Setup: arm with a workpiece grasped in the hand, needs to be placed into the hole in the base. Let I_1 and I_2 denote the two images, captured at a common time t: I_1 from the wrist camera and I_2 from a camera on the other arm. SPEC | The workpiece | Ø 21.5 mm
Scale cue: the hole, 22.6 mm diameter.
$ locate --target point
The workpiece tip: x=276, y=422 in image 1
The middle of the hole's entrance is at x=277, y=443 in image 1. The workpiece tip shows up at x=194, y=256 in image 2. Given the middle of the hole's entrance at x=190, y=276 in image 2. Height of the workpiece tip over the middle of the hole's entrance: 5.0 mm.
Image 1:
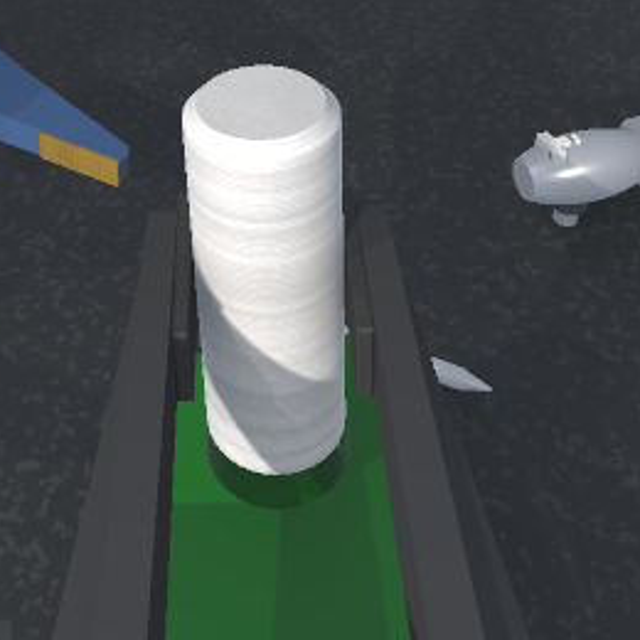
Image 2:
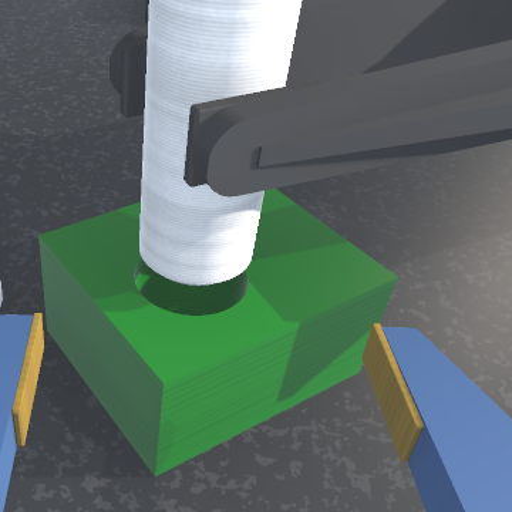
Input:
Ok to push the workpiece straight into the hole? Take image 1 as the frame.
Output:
Yes. It's lined up and straight, so guide it straight in.

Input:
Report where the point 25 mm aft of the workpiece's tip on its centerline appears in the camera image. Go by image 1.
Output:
x=270, y=299

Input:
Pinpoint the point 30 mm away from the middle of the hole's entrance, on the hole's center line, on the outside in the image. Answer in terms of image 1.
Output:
x=269, y=298

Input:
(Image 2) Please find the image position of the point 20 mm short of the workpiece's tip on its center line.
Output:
x=205, y=162

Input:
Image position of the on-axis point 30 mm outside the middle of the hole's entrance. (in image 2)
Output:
x=207, y=136

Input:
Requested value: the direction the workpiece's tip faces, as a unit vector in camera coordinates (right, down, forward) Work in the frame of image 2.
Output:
[-0.01, 0.71, 0.71]

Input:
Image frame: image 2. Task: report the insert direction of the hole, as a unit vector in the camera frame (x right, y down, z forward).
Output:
[-0.01, 0.70, 0.71]

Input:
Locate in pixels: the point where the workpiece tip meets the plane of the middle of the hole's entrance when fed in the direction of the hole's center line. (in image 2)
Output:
x=191, y=276

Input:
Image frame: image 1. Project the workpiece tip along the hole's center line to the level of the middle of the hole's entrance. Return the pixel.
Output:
x=277, y=444
